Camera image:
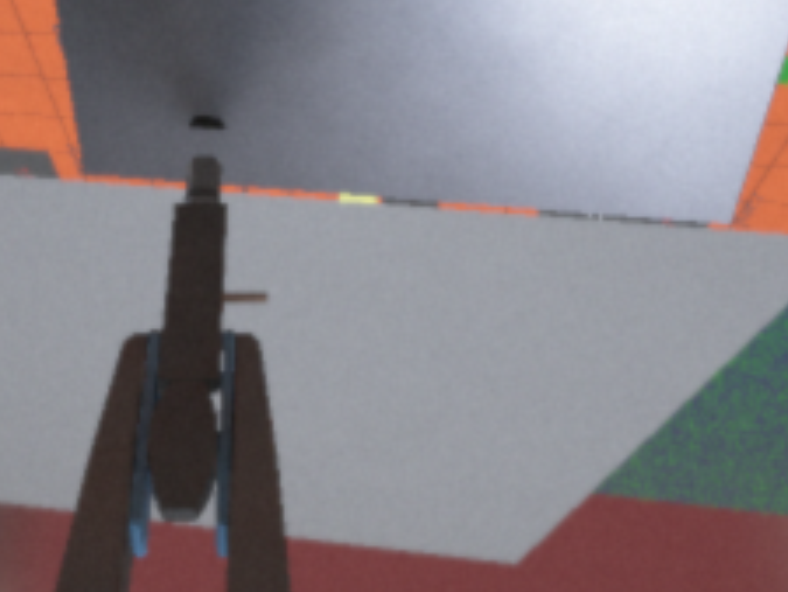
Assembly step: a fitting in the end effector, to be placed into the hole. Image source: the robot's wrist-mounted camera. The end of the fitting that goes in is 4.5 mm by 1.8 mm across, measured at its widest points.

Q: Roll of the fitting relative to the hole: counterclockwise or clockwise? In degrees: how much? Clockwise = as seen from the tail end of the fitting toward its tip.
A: Can't tell exactly from this view: probably between 14° clockwise and 21° counterclockwise. I'd look again from closer, or from another side.
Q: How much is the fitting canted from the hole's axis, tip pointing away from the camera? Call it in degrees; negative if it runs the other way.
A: 1
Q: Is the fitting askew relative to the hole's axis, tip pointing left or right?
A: left
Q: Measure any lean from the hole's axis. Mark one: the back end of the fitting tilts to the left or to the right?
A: right
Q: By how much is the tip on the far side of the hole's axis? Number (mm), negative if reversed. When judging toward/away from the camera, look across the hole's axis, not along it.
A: 2.9
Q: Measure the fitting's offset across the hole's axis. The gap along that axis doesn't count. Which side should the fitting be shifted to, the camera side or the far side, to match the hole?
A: The camera side, 2.9 mm.
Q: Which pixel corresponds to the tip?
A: (204, 161)
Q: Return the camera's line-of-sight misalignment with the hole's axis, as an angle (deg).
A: 46
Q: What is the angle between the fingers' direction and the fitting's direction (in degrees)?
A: 0
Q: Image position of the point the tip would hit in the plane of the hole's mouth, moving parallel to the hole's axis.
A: (209, 139)
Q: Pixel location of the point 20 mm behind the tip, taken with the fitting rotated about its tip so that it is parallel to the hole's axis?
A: (175, 294)
